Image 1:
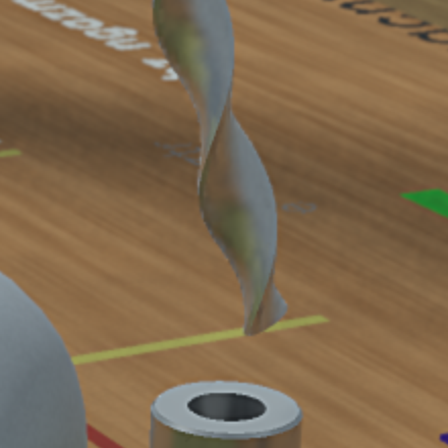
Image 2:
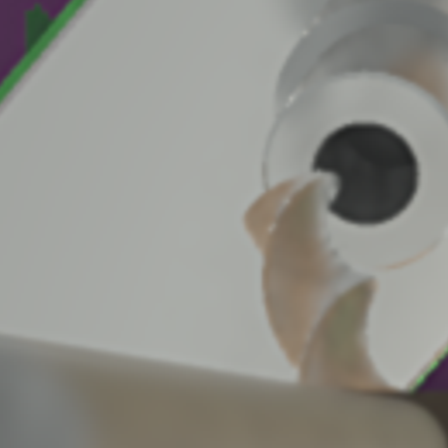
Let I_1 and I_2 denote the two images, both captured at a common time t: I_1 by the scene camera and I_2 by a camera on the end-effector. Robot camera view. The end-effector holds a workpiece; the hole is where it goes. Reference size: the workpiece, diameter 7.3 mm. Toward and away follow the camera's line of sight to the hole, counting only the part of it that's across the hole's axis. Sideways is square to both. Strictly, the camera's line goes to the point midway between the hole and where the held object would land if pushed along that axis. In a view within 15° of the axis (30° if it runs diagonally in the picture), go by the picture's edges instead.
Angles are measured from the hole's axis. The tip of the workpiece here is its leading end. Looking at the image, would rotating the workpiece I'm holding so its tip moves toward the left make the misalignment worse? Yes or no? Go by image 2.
Yes
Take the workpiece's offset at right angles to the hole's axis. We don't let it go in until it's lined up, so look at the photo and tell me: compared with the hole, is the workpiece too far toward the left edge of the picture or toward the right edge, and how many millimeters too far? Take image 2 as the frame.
Toward the left edge, 4 mm
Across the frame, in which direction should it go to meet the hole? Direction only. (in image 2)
right
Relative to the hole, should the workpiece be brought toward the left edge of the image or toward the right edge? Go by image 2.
It should be brought toward the right edge.
